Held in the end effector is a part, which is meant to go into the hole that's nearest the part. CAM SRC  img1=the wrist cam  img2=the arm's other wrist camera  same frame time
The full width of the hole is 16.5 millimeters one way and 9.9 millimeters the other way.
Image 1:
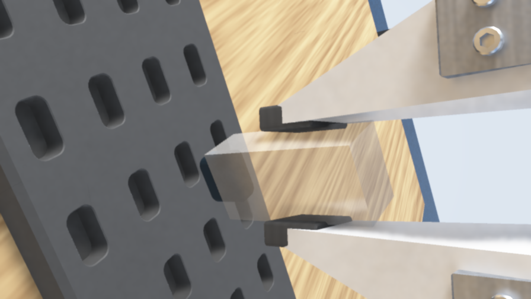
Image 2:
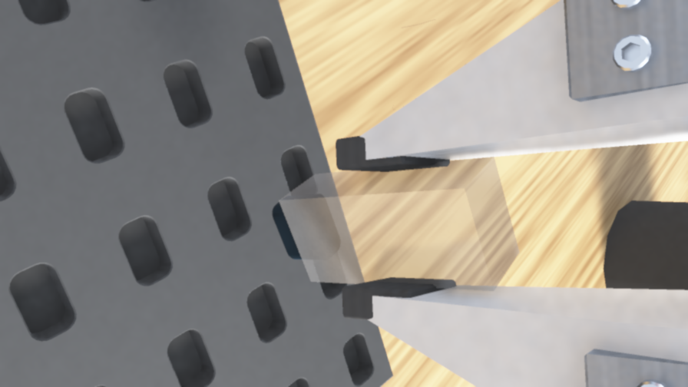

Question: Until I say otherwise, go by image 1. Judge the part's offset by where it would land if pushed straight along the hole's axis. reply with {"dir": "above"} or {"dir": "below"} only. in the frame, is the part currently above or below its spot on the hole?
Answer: {"dir": "above"}

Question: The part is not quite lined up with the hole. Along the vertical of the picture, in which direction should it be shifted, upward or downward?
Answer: Downward

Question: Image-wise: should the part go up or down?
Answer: Down

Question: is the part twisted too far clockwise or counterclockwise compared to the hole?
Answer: counterclockwise

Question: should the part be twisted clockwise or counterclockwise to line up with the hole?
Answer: clockwise

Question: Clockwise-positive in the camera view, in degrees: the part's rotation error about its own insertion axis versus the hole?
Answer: -4°

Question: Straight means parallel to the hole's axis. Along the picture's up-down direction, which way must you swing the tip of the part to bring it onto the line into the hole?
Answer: Downward

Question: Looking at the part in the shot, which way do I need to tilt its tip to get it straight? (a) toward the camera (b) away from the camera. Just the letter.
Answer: a

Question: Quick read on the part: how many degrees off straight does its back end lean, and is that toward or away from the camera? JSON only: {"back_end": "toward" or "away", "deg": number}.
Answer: {"back_end": "toward", "deg": 10}

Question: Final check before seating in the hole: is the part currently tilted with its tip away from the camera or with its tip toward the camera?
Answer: It is tilted with its tip 10° away from the camera.

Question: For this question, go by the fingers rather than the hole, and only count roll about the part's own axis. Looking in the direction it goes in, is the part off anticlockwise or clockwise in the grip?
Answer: anticlockwise
